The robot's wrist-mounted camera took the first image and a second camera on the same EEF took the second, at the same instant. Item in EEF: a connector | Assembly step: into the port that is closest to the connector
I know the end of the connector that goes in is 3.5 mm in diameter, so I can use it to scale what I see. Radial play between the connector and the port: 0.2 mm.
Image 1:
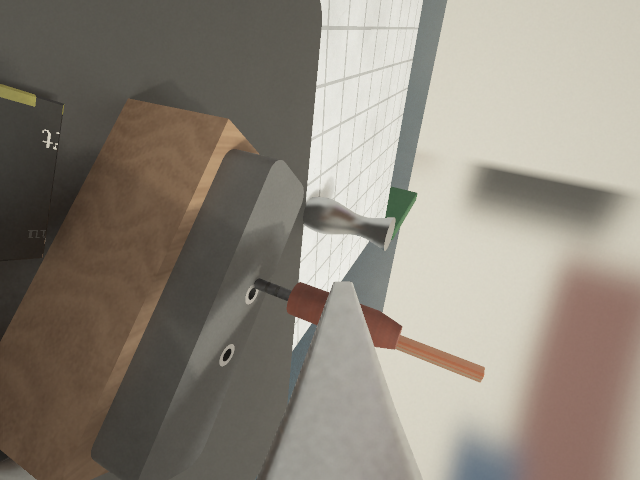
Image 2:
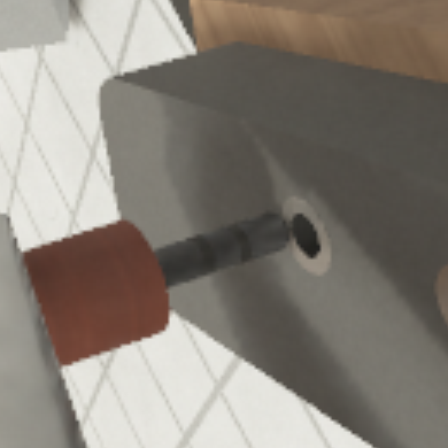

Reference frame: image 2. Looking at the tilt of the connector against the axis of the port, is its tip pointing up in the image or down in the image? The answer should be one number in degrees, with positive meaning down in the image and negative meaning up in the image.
0
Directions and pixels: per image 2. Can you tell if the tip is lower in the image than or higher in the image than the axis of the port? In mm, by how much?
higher, 1.2 mm
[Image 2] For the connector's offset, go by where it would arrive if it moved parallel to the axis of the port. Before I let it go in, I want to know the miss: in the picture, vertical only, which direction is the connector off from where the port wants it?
Up
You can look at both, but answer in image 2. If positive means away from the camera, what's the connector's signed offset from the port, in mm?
+3.3 mm
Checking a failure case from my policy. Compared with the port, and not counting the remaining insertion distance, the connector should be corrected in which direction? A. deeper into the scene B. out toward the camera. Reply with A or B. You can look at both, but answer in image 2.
B
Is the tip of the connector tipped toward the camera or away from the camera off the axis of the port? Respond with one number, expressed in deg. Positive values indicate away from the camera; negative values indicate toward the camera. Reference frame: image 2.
0
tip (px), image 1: (256, 282)
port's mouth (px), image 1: (251, 293)
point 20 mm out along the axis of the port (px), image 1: (308, 316)
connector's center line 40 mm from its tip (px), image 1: (378, 330)
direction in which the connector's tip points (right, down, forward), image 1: [-0.90, -0.28, 0.33]
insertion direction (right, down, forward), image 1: [-0.90, -0.28, 0.33]
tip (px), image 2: (281, 228)
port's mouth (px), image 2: (306, 235)
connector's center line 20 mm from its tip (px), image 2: (76, 297)
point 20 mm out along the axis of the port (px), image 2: (95, 306)
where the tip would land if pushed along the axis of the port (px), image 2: (282, 228)
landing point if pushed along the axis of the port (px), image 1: (255, 282)
